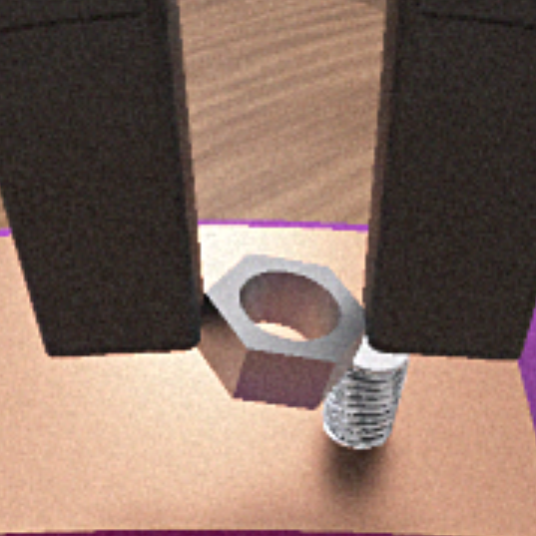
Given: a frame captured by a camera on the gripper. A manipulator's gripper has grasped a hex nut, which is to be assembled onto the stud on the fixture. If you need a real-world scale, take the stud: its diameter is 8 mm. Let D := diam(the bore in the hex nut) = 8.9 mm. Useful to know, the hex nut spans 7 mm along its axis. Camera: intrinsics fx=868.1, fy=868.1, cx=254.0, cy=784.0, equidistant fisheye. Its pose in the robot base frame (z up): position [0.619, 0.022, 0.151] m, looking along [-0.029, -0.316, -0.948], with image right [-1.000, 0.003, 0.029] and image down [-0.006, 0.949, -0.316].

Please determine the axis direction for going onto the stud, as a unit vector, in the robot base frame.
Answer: [0.00, 0.00, -1.00]
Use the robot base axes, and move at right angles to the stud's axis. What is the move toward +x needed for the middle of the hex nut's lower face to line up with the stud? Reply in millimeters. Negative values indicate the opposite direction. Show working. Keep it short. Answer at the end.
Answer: Move to the right ≈ 9.2 mm, along [-0.99, 0.13, 0.00]
Move further from the camera ≈ 6.7 mm, along [-0.13, -0.99, 0.00]
x: 9.2 × -0.99 + 6.7 × -0.13 = -10.0 mm
=> -10.0
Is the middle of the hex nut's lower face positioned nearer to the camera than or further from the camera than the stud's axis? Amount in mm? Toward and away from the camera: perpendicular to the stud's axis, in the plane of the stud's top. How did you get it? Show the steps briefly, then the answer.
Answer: Leading end at (272, 355), stud at (372, 344)
Gap along the axis ≈ 2.9 mm
Pushed straight on, it lands at (271, 377)
Its miss has a component of 46.0 px nearer to the camera
Scale that way ≈ 6.85 px/mm
Offset = 46.0 / 6.85 = 6.7 mm
=> Nearer, 6.7 mm
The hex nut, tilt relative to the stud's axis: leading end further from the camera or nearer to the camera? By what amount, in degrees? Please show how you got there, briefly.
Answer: If it were straight, the hex nut would be seen about 47° from end-on
It's seen about 46° from end-on
Its top leans 47 - 46 = 1° nearer to the camera, so its leading end points further from the camera
=> Further, 1°
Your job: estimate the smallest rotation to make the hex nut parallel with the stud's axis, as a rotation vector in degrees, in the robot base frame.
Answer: [2, 10, 0]
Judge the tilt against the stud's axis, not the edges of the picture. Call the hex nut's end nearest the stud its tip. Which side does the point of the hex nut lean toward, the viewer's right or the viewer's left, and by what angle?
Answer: The viewer's left, 11°
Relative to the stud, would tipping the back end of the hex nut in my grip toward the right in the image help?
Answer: No
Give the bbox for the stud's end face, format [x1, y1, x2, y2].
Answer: [333, 320, 410, 371]
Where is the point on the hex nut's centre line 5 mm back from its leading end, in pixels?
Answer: (285, 318)
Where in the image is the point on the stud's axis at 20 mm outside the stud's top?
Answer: (403, 179)
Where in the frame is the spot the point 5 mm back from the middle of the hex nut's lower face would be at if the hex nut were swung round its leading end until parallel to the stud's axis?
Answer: (275, 315)
